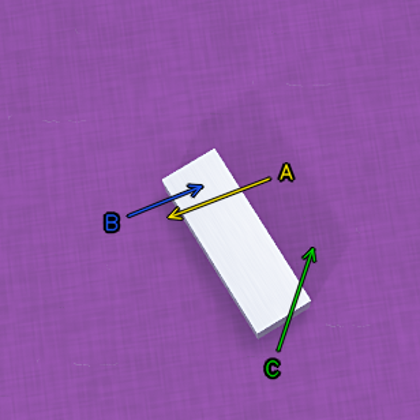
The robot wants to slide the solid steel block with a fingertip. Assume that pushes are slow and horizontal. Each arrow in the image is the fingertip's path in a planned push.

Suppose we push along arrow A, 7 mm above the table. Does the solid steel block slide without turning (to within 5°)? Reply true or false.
false
